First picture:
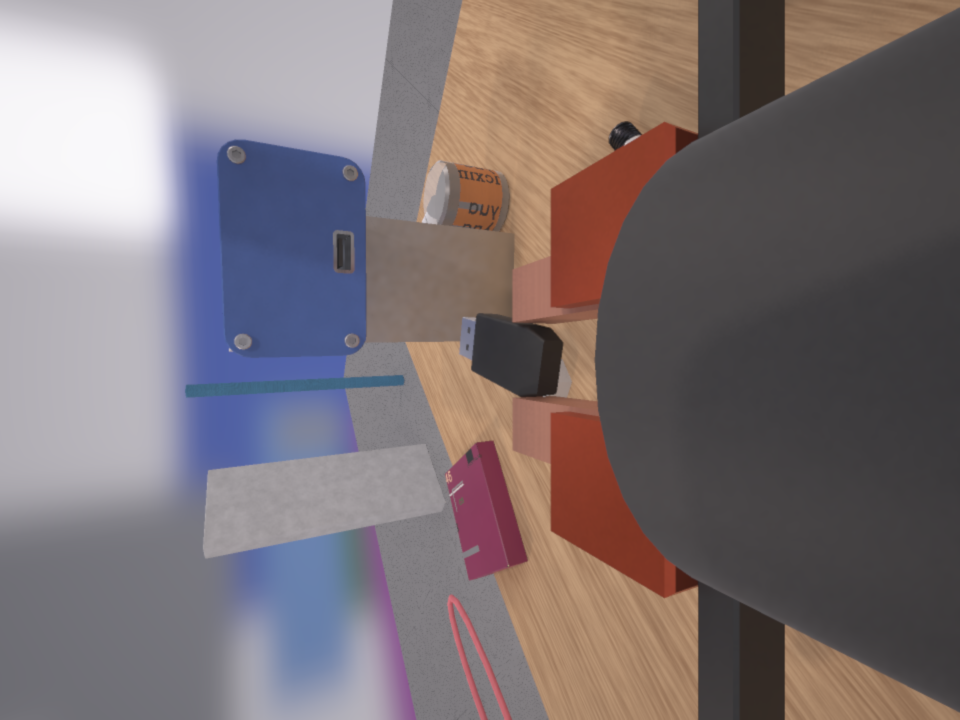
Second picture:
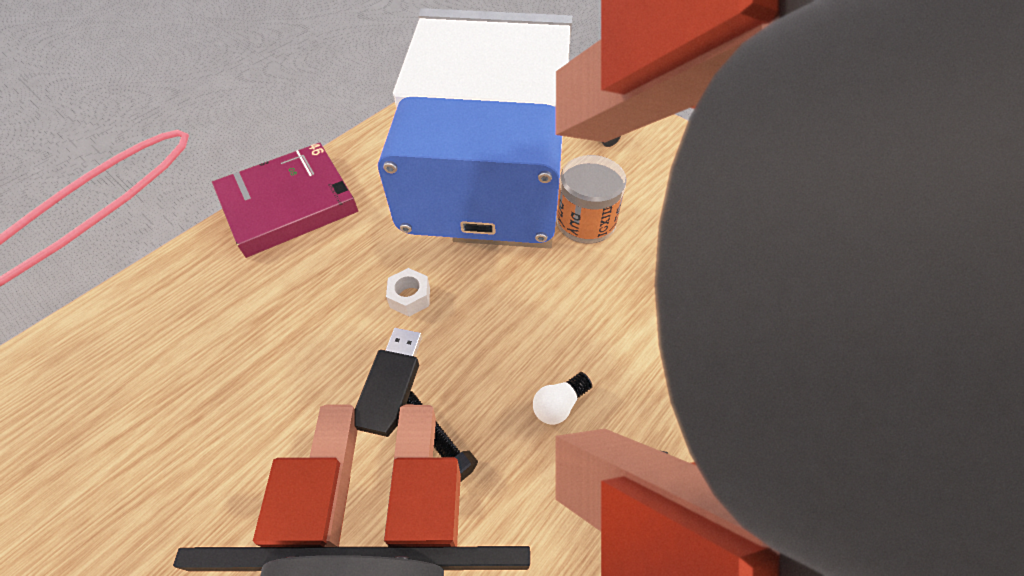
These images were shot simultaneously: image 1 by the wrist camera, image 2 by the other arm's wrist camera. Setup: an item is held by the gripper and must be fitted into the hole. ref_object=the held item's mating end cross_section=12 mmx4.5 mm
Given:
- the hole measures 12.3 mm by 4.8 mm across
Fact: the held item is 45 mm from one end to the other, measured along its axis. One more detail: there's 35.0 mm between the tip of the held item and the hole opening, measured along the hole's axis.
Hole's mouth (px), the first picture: (343, 252)
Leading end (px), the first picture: (466, 335)
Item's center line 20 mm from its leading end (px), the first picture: (497, 347)
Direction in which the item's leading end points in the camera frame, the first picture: [-0.45, -0.21, 0.86]
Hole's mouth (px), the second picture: (478, 228)
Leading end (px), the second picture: (408, 332)
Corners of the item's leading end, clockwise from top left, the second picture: (394, 327), (420, 332), (422, 337), (395, 332)
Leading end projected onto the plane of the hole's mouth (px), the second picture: (423, 268)
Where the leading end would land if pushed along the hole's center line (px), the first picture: (428, 331)

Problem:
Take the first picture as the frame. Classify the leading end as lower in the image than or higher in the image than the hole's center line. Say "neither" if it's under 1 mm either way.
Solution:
Lower

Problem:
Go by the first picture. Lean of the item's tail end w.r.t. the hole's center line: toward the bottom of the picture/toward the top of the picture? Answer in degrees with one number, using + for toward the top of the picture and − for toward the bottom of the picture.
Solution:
-7

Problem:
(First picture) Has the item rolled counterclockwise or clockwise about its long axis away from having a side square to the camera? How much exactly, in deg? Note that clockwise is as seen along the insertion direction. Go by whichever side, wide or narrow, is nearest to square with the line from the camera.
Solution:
18° counterclockwise

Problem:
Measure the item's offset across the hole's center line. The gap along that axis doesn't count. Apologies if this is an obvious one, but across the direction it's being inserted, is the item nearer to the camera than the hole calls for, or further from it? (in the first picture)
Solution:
further

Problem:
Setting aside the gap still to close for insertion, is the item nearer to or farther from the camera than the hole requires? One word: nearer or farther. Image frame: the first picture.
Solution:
farther
